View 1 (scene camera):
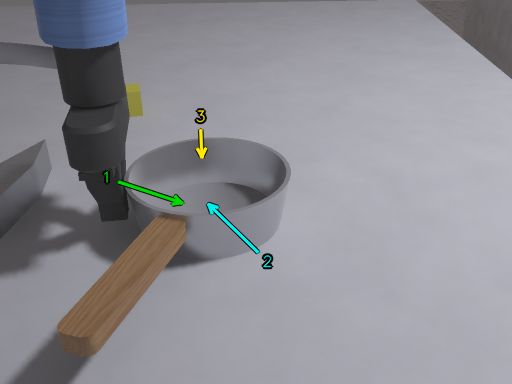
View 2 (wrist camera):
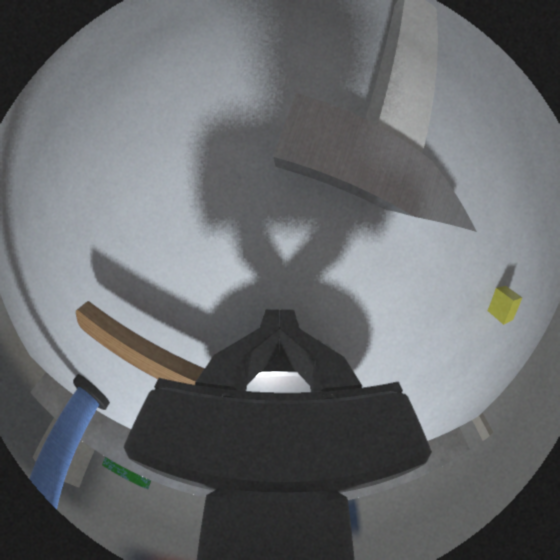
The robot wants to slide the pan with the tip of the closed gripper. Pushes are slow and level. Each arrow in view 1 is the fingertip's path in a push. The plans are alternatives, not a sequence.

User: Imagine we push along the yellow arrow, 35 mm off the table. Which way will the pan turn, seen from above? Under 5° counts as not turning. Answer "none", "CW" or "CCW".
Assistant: none

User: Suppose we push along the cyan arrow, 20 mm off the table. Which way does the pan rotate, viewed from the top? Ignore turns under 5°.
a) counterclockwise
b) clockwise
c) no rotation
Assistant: c

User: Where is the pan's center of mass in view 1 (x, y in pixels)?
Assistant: (205, 207)
